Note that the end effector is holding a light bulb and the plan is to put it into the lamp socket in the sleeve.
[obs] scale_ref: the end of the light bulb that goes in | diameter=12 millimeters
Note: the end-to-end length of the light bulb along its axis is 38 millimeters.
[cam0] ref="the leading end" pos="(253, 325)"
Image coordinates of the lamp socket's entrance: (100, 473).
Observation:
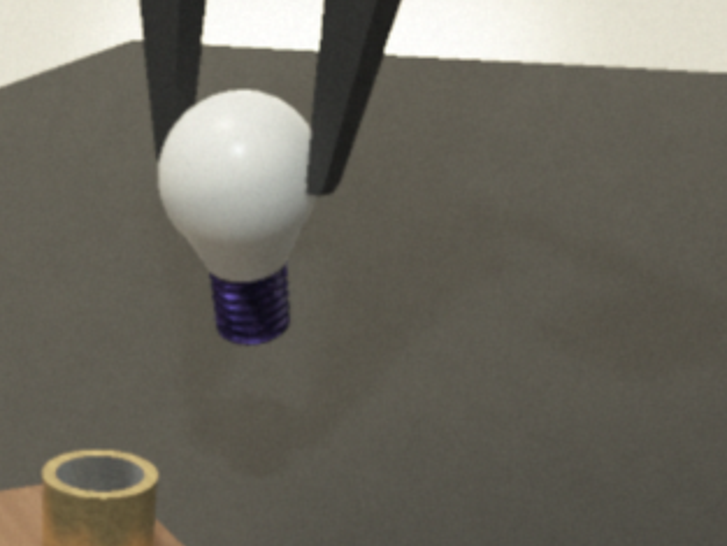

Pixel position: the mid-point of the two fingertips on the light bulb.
(243, 181)

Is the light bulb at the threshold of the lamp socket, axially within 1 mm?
no

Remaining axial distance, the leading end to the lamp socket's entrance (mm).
15.1 mm

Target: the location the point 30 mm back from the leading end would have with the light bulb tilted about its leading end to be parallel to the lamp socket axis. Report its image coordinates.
(268, 129)

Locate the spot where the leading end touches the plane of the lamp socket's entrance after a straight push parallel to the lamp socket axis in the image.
(246, 414)

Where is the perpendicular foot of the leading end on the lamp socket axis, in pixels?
(102, 375)

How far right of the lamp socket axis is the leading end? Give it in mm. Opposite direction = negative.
21.8

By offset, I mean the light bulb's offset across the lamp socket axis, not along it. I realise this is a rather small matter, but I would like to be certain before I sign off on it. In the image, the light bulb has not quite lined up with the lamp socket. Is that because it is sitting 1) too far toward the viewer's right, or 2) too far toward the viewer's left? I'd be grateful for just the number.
1

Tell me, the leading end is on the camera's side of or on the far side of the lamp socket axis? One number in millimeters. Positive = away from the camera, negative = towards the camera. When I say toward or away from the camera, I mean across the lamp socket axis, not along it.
25.8

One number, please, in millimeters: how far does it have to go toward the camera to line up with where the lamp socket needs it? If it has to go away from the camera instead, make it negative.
+25.8 mm

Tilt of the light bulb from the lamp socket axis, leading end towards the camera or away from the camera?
away

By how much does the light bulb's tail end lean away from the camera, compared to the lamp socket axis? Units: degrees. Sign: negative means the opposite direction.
-16
